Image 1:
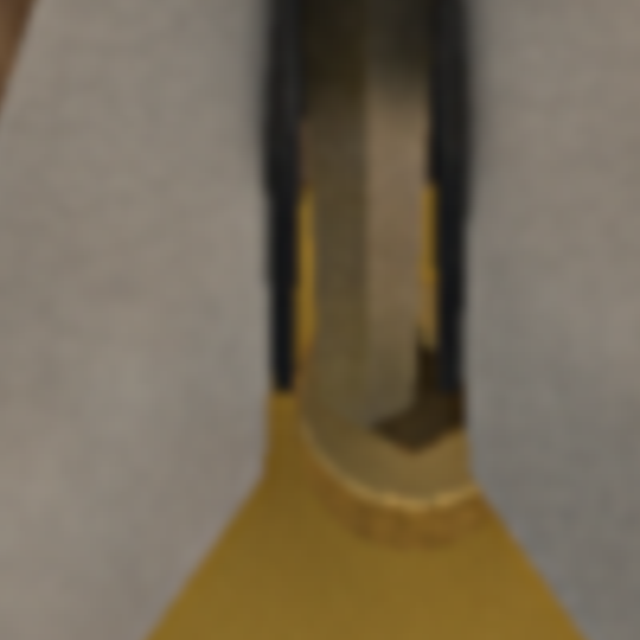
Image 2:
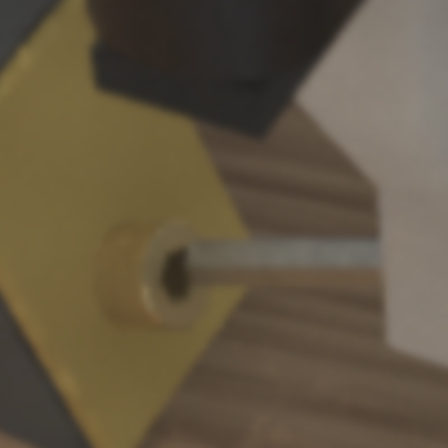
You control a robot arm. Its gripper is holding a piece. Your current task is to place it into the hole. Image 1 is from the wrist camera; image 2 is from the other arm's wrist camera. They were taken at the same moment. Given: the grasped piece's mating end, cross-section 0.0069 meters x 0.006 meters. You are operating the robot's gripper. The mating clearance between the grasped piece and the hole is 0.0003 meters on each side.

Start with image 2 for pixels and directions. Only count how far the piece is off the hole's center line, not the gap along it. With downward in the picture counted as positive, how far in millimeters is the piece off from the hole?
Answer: -2 mm
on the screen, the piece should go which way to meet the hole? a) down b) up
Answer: a
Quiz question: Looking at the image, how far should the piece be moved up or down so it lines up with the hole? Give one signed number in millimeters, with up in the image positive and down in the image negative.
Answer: -2 mm
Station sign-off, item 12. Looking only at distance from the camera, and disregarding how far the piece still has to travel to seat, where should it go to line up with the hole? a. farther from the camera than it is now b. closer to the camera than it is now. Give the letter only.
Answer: b
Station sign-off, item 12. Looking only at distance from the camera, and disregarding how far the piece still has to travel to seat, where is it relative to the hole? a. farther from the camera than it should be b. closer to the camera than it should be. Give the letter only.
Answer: a
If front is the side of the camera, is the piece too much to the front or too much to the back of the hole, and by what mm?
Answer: Too much to the back, 2 mm.
